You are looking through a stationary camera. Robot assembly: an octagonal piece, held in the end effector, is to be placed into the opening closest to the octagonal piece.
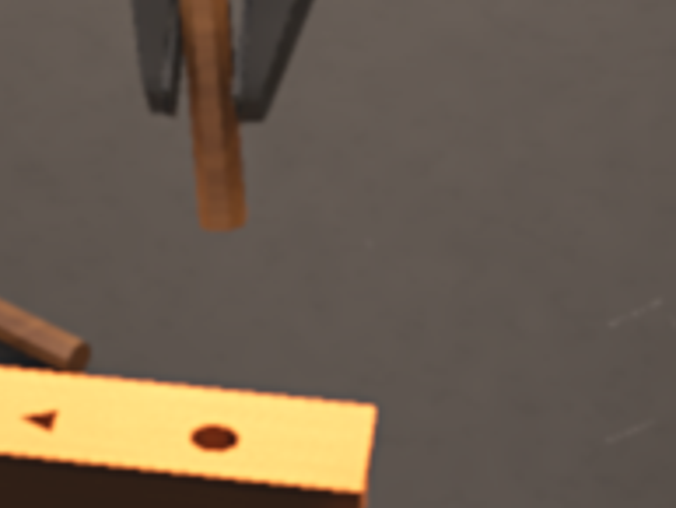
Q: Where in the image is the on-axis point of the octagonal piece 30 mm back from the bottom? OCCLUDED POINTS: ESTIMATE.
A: (207, 33)
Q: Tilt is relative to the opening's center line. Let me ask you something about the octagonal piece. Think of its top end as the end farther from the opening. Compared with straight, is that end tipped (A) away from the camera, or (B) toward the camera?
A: A
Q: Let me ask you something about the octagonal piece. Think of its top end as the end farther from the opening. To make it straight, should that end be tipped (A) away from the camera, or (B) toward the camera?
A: B
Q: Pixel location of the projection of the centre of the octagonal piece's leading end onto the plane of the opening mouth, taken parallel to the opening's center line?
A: (211, 435)
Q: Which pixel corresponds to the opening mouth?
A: (214, 438)
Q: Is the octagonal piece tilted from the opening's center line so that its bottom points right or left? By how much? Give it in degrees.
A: Right, 7 degrees
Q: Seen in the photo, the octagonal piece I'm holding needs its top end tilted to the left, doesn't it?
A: No
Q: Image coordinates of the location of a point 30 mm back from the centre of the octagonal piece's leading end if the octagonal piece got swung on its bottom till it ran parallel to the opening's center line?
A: (233, 43)
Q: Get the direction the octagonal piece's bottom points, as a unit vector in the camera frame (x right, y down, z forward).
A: [0.12, 0.87, 0.48]
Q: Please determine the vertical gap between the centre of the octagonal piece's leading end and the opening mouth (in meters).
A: 0.039 m
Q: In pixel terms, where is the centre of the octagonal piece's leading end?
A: (223, 222)
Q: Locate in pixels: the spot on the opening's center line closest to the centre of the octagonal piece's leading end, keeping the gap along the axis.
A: (226, 224)
